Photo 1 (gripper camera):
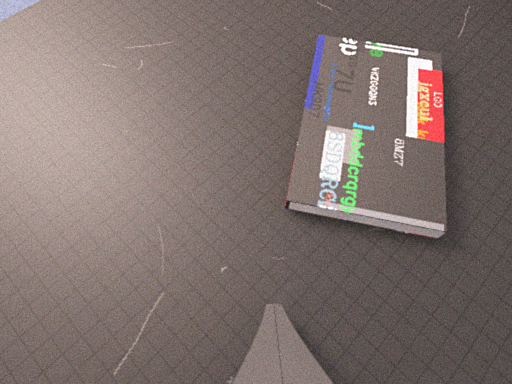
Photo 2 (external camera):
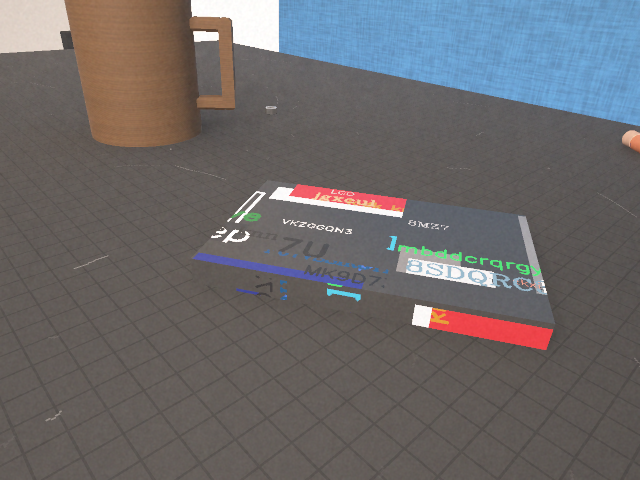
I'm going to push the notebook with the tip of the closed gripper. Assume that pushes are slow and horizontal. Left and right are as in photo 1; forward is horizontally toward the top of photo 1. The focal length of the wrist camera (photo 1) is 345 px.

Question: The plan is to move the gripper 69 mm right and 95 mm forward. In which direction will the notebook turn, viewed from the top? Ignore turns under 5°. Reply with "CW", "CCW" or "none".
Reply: CCW

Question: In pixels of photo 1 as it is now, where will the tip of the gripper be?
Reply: (384, 149)

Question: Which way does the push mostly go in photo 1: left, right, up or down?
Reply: up

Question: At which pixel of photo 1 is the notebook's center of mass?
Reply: (370, 123)

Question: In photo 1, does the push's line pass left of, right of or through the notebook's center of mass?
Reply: Right of it

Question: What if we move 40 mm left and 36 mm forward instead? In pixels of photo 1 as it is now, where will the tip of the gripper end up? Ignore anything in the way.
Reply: (196, 241)
